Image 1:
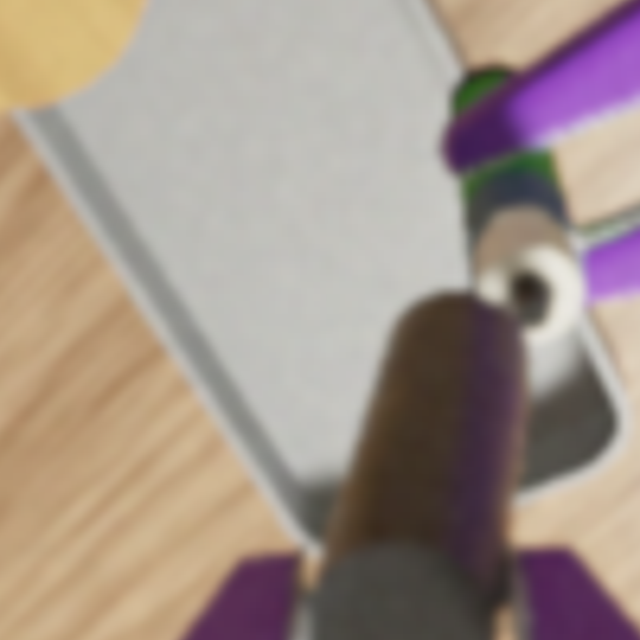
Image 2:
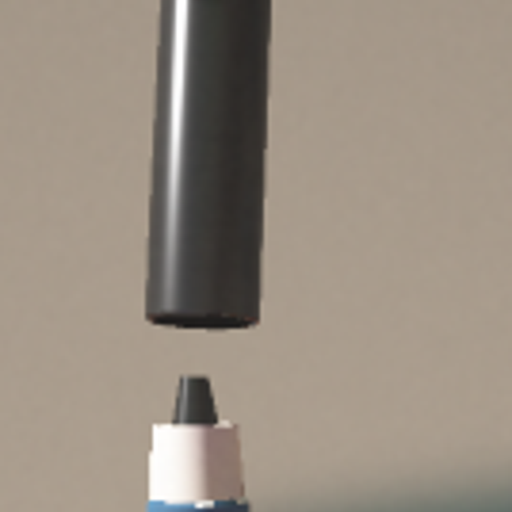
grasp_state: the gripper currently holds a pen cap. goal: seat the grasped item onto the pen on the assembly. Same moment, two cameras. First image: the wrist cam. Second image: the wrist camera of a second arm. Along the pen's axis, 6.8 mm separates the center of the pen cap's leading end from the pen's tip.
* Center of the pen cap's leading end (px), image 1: x=457, y=357
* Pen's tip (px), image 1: x=535, y=316
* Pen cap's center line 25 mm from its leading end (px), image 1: x=435, y=465
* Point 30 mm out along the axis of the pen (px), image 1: x=560, y=450
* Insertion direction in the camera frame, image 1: [-0.03, -0.55, 0.84]
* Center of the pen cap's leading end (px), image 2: x=202, y=322
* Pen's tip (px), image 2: x=194, y=376
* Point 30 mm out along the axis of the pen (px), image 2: x=187, y=126
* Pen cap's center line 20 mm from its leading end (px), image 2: x=208, y=167
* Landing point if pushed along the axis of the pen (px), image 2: x=203, y=376
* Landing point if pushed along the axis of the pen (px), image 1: x=455, y=330
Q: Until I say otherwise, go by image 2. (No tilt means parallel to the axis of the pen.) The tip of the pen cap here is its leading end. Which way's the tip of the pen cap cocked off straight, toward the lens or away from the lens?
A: Toward
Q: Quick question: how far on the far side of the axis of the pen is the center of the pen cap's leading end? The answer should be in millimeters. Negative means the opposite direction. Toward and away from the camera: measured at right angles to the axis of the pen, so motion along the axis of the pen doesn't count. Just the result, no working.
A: 8
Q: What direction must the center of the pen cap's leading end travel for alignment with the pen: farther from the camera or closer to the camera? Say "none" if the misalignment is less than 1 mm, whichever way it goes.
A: Closer
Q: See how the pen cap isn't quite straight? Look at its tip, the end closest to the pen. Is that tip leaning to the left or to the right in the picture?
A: Left
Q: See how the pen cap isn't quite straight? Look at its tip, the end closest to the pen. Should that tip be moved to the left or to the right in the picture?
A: Right
